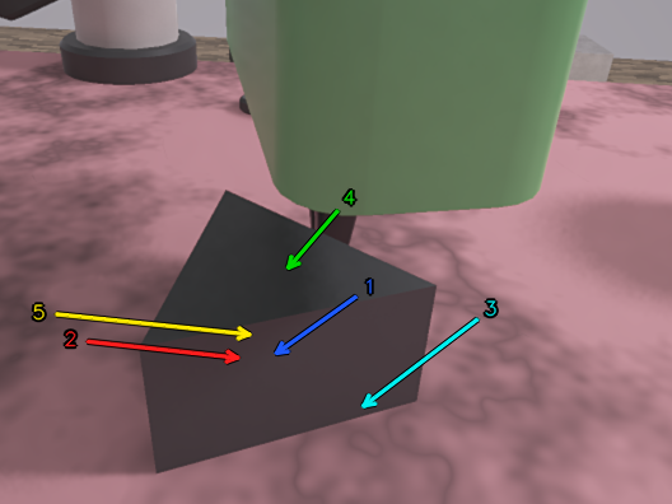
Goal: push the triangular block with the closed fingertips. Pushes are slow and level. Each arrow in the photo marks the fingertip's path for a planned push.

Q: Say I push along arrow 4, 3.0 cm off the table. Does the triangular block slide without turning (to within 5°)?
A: Yes
